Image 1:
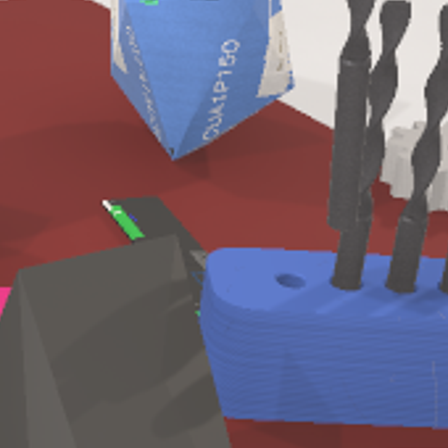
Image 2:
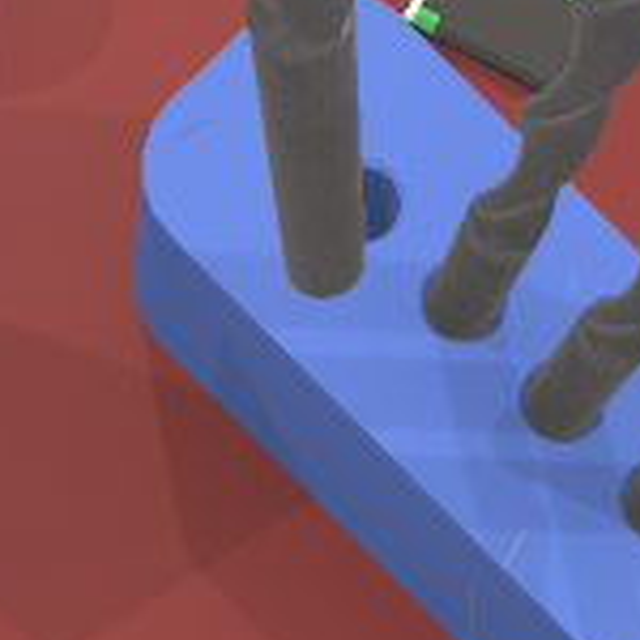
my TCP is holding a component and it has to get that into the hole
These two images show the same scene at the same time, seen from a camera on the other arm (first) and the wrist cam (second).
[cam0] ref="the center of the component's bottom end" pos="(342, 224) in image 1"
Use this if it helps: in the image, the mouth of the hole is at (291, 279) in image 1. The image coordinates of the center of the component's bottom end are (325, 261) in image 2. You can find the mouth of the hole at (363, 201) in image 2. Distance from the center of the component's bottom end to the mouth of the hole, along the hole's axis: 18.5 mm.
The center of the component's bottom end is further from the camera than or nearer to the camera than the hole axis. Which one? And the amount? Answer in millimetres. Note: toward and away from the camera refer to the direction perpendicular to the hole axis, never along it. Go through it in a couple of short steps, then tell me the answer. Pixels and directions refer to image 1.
Image 1: bottom at (342, 224), hole at (291, 279)
Image 2: bottom at (325, 261), hole at (363, 201)
Let g be the gap along the axis, d the offset away from image 1's camera, and s the offset to the right in image 1
s ≈ 7.6 mm
In image 1 it looks 11.4 mm out along the axis: 0.88 g + 0.47 d - 0.01 s = 11.4
In image 2 it looks -1.2 mm across the axis (right is positive): 0.66 d + 0.75 s = -1.2
Solving: g = 18.6 mm, d = -10.5 mm
Answer: Nearer, 10.5 mm
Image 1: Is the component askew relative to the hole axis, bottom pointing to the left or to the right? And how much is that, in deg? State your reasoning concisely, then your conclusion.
Bottom at (342, 224)
30 mm back along its center line: (353, 79)
If it were straight, that would be at (369, 72)
The difference has a component of 14.4 px to the left
At about 5.83 px/mm, that's 14.4 / 5.83 = 2.5 mm
Its rear end leans asin(2.5 / 30) = 5° that way, so its bottom points to the right
Answer: Right, 5°
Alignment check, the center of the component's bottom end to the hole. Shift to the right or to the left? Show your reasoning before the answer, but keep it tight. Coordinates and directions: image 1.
Bottom at (342, 224), hole at (291, 279)
Gap along the axis ≈ 18.5 mm
Pushed straight in, it lands at (326, 312)
Its miss has a component of 40.1 px to the right
Scale that way ≈ 5.28 px/mm
Offset = 40.1 / 5.28 = 7.6 mm
Answer: Left
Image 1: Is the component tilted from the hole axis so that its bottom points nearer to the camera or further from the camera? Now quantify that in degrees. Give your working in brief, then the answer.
Bottom at (342, 224)
30 mm back along its center line: (353, 79)
If it were straight, that would be at (369, 72)
The difference has a component of 7.9 px nearer to the camera
At about 1.99 px/mm, that's 7.9 / 1.99 = 4.0 mm
Its rear end leans asin(4.0 / 30) = 8° that way, so its bottom points further from the camera
Answer: Further, 8°
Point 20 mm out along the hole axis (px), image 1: (306, 187)
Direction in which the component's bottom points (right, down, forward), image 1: [0.02, 0.85, 0.52]
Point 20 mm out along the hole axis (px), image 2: (405, 81)
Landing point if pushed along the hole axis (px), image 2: (296, 351)
